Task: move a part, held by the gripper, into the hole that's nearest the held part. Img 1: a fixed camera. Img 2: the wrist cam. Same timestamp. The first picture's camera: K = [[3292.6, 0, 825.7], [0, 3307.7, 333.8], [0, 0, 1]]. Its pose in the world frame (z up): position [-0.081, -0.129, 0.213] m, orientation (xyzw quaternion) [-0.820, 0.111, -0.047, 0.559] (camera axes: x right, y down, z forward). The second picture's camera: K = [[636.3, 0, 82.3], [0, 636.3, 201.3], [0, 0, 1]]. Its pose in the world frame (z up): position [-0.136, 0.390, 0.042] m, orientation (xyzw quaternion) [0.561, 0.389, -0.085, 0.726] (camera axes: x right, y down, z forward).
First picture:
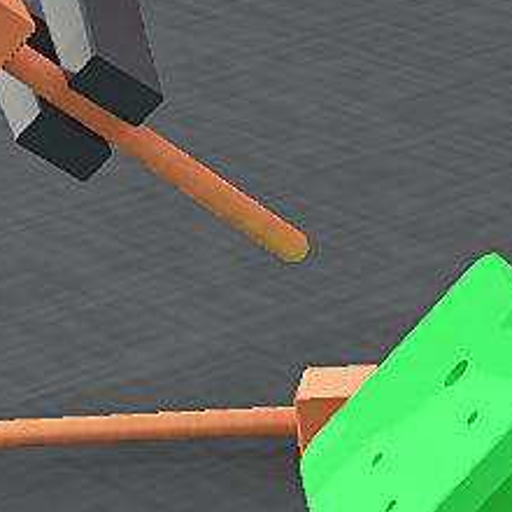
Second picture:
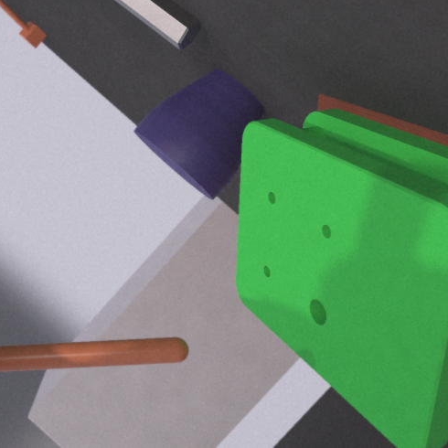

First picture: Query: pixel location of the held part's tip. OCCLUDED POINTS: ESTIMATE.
(303, 253)
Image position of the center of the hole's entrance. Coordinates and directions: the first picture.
(456, 373)
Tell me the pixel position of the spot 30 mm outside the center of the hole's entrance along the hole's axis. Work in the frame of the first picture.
(296, 245)
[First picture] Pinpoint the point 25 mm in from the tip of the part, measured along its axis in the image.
(172, 165)
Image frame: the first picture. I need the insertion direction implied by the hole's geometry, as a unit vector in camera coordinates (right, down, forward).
[0.69, 0.59, 0.41]
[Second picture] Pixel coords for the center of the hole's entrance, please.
(317, 312)
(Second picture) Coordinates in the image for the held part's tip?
(188, 349)
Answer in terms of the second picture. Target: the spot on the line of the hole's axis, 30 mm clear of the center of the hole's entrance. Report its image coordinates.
(172, 349)
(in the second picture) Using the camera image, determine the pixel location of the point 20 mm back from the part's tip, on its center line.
(73, 355)
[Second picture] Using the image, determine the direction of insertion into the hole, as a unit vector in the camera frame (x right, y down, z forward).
[0.95, -0.17, 0.27]
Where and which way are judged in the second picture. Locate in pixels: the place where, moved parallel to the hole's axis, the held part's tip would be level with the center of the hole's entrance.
(325, 314)
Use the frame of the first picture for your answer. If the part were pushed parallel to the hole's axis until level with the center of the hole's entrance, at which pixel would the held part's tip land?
(450, 372)
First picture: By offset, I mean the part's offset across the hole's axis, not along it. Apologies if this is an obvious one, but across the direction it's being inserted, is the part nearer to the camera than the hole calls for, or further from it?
further
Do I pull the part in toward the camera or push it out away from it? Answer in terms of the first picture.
Pull it in toward the camera, 2.1 mm.
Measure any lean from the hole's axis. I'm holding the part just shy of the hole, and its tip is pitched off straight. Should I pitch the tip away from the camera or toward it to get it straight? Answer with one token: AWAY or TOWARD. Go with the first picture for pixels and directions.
TOWARD
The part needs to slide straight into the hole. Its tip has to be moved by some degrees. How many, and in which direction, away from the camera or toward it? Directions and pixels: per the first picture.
17 degrees, toward the camera.
